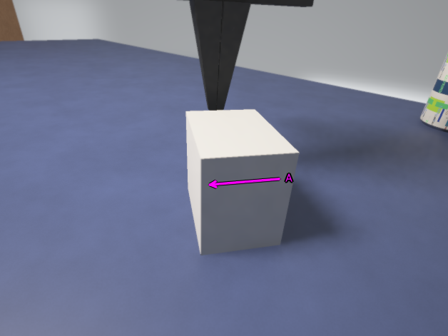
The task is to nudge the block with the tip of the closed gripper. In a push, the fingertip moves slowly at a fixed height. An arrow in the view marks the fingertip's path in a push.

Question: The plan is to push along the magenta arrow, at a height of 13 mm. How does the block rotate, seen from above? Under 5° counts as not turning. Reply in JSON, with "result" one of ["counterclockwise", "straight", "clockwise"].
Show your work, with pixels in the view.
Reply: The push goes from [279, 178] to [210, 184].
In the view, it goes mostly left.
The center of mass is at [230, 174]. Projected to the push's height, it's at [229, 198].
The push's line passes above the center of mass.
Pushing left, above the center of mass, turns it counterclockwise.
Answer: {"result": "counterclockwise"}
